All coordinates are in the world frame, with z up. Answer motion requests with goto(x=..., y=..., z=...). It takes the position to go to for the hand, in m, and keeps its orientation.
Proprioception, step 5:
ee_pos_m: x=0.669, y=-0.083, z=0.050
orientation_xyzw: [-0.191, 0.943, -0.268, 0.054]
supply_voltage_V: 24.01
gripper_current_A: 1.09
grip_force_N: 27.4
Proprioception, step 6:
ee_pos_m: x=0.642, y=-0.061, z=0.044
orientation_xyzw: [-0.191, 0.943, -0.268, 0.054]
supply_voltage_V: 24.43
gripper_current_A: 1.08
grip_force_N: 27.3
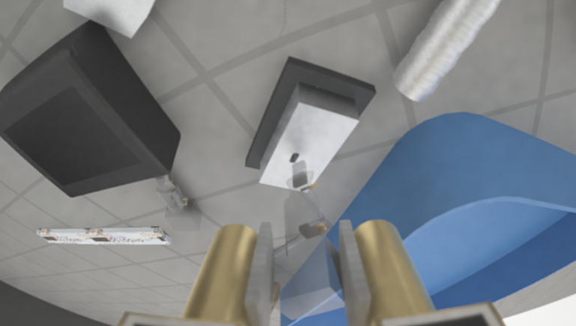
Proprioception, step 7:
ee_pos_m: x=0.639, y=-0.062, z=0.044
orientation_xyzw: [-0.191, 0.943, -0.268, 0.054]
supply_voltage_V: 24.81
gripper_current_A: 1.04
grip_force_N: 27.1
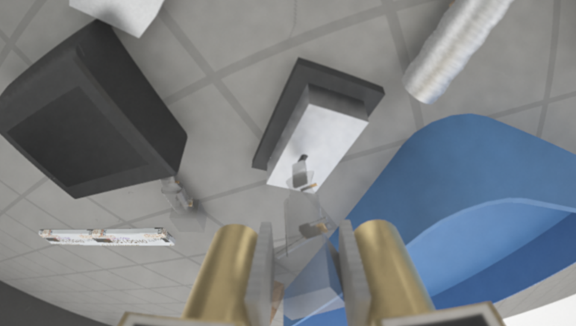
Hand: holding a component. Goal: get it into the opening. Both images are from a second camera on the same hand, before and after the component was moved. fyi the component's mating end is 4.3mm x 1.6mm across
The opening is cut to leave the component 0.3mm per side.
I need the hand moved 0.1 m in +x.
goto(x=0.739, y=-0.062, z=0.044)
